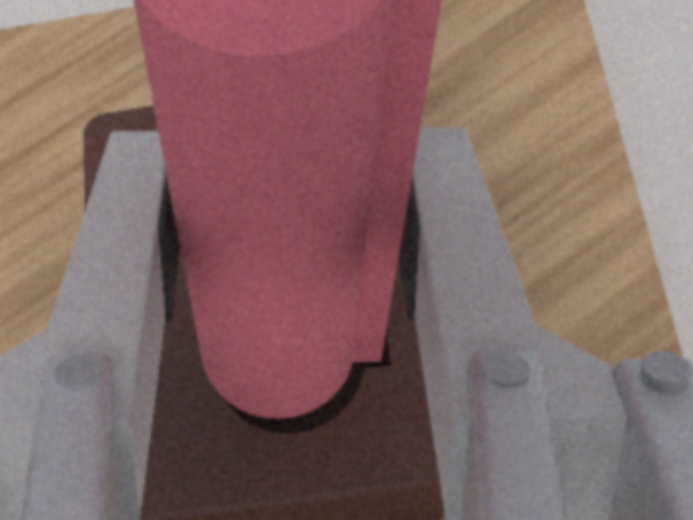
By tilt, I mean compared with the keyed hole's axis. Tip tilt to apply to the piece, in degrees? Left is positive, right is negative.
-7°
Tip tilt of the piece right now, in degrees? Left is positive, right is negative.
+7°
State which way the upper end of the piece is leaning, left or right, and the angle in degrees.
Right, 7 degrees
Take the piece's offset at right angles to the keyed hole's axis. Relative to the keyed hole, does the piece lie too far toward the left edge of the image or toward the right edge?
It lies too far toward the left edge.
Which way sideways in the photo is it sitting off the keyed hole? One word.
left
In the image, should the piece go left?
No
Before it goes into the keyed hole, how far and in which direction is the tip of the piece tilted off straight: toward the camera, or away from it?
3° away from the camera
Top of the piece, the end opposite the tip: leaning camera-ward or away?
Camera-ward
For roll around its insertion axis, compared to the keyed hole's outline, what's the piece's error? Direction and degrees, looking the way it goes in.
Clockwise 5°
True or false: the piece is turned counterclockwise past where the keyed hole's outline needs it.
False
